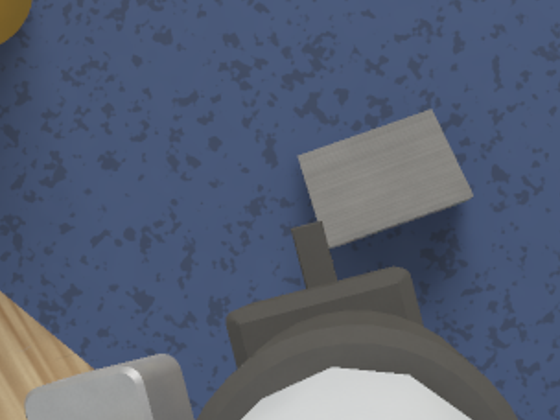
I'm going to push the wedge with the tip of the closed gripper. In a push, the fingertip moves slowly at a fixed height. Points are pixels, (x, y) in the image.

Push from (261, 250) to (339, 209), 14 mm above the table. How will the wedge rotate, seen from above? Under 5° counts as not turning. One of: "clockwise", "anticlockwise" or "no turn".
no turn
